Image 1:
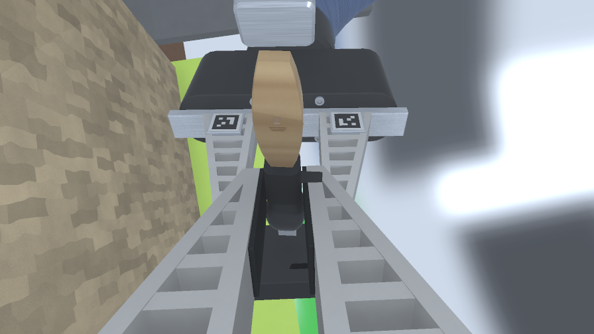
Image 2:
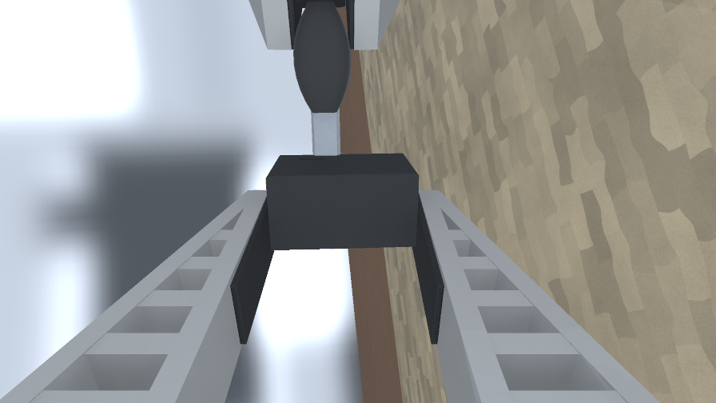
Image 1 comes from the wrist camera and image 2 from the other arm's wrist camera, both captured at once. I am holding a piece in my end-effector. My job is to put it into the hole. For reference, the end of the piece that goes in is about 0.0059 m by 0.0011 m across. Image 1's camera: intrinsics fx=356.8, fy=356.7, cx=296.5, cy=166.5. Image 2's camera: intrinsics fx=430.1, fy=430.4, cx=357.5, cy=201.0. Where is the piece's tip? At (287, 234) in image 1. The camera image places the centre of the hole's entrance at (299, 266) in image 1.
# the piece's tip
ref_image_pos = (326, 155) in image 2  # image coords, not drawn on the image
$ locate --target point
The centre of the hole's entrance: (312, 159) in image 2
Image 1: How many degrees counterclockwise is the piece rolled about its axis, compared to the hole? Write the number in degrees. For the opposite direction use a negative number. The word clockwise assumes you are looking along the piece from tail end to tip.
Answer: -5
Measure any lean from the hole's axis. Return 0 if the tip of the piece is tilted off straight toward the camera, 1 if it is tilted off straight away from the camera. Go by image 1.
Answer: 1
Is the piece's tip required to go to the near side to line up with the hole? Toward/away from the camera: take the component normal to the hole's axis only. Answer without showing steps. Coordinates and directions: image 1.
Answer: yes
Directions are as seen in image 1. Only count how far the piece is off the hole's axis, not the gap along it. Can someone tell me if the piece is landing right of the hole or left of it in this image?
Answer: It's landing left of it.
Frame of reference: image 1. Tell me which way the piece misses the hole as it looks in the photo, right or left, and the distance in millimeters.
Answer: Left, 3.3 millimeters
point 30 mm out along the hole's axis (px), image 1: (298, 220)
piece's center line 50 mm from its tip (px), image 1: (280, 144)
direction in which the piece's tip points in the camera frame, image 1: [0.01, 0.55, 0.84]
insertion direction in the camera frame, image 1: [0.02, 0.61, 0.79]
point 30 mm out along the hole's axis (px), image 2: (306, 20)
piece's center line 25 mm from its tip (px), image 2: (322, 27)
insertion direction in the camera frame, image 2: [0.01, 0.95, 0.31]
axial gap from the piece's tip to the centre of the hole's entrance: 3.0 mm
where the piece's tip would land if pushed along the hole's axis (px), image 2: (326, 169)
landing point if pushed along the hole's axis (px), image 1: (287, 238)
